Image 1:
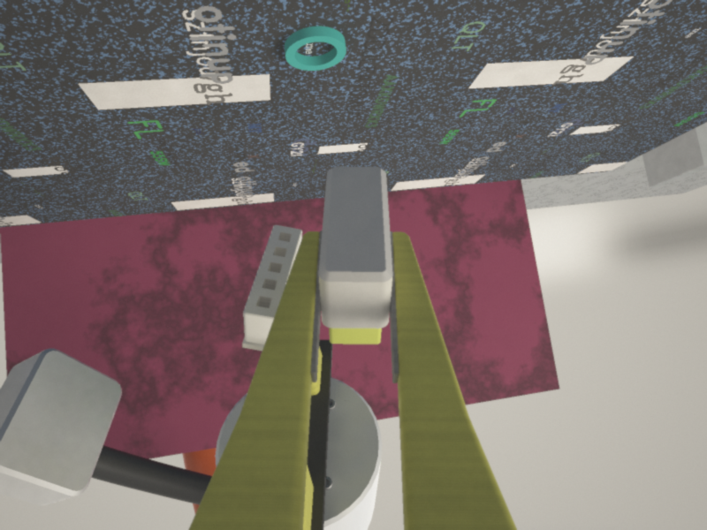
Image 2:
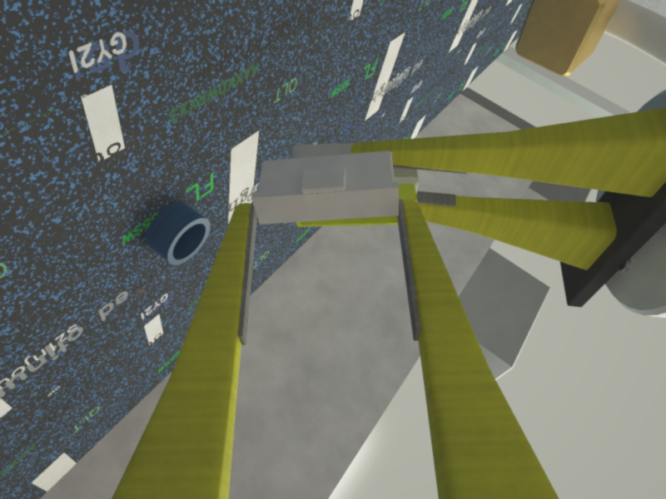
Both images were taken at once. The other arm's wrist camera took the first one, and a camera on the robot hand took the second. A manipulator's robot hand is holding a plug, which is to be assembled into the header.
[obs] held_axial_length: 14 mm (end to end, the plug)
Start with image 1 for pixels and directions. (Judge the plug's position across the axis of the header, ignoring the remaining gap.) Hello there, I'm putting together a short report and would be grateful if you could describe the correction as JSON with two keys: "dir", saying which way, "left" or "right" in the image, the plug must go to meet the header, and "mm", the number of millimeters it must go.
{"dir": "right", "mm": 20}

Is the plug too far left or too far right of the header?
left

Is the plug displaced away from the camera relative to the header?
Yes

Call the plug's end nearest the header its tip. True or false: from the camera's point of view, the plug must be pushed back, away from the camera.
False

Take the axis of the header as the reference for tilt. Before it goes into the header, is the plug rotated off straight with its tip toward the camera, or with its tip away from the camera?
It's rotated with its tip toward the camera.

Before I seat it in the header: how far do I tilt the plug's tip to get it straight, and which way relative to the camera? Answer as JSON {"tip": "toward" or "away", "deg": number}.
{"tip": "away", "deg": 4}

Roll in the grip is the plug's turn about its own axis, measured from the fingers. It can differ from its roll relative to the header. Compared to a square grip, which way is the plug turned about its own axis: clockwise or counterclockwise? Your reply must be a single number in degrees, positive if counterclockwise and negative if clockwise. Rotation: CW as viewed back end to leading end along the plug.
+6

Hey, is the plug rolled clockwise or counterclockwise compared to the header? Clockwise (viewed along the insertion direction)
counterclockwise

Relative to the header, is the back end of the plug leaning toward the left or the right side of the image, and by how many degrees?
Toward the left side, 7 degrees
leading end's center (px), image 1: (275, 267)
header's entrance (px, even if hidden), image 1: (355, 286)
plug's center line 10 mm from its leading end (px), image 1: (274, 291)
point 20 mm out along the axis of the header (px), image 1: (355, 334)
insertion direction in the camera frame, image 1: [0.00, -0.71, -0.70]
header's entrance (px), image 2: (355, 214)
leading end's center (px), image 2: (327, 168)
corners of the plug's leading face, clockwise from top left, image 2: (261, 160), (391, 149), (392, 176), (269, 185)
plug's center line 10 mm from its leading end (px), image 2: (326, 194)
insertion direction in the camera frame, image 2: [-0.02, -0.83, 0.55]
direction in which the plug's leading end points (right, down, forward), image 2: [0.02, -0.76, 0.65]
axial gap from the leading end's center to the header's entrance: 1 mm
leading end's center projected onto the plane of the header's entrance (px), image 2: (327, 164)
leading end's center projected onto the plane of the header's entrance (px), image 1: (274, 264)
